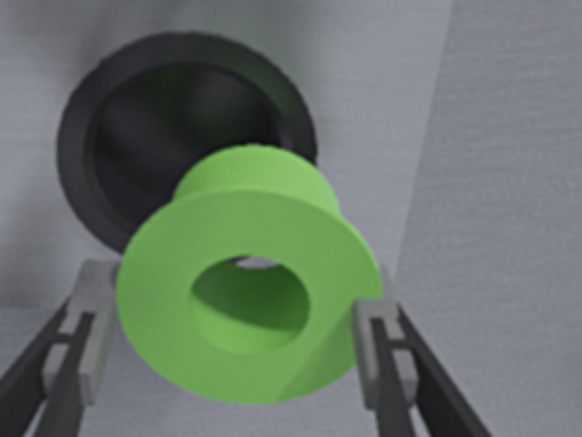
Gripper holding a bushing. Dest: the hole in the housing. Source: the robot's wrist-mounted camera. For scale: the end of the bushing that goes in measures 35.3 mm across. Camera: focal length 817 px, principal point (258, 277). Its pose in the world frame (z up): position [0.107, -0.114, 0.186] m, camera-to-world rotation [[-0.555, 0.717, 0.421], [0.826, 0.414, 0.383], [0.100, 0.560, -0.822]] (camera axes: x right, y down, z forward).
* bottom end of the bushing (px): (255, 223)
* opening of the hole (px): (189, 163)
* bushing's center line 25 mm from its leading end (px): (249, 294)
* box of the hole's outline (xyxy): [92, 71, 283, 243]
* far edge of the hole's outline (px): (201, 243)
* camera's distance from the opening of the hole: 17.5 cm
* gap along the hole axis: 10.8 mm
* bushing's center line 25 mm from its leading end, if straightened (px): (268, 292)
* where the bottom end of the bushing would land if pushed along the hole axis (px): (250, 198)
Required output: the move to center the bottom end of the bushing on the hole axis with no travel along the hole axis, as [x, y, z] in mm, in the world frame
[-0.4, -15.9, 0.0]
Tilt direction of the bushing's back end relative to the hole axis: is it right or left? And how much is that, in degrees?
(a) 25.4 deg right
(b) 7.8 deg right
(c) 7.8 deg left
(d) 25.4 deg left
c
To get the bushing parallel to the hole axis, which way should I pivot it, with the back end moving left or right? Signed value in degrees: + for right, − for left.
7.8
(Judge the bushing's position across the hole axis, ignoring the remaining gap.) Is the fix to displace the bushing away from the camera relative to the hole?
No
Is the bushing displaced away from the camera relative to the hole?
Yes
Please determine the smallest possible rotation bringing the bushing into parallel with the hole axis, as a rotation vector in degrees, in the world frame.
[-6, -5, 0]
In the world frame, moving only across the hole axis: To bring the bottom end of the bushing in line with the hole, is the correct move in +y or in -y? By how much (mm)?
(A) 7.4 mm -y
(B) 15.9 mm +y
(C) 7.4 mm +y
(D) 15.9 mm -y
D
